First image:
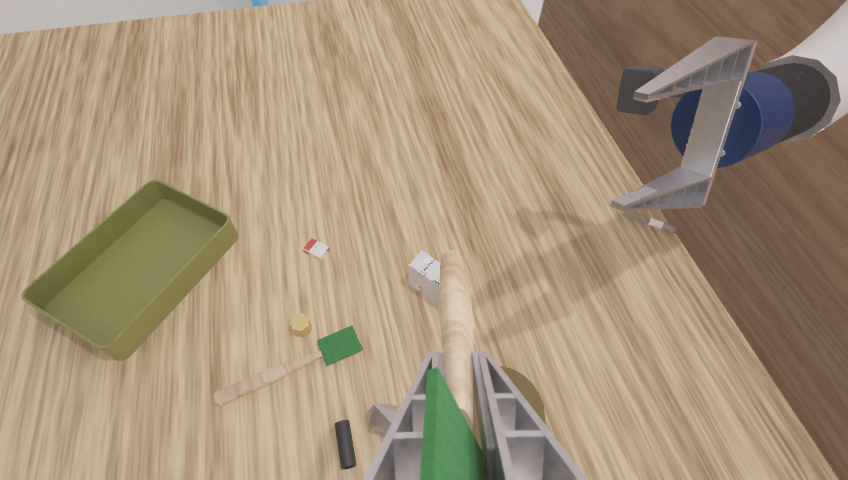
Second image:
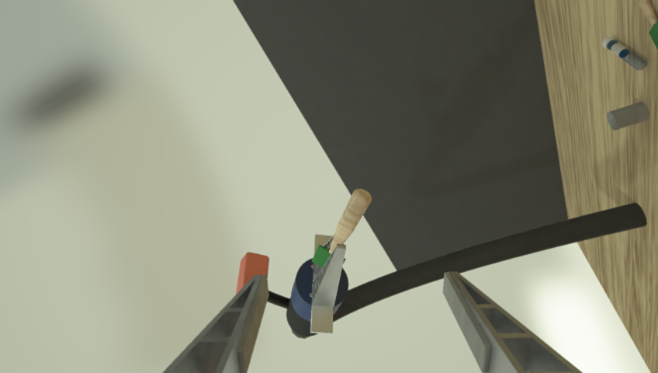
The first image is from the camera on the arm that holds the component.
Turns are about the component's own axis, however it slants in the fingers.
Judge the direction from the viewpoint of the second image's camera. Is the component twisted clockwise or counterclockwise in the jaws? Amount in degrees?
24° clockwise
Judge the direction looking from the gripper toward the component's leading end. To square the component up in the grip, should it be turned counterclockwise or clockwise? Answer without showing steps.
clockwise
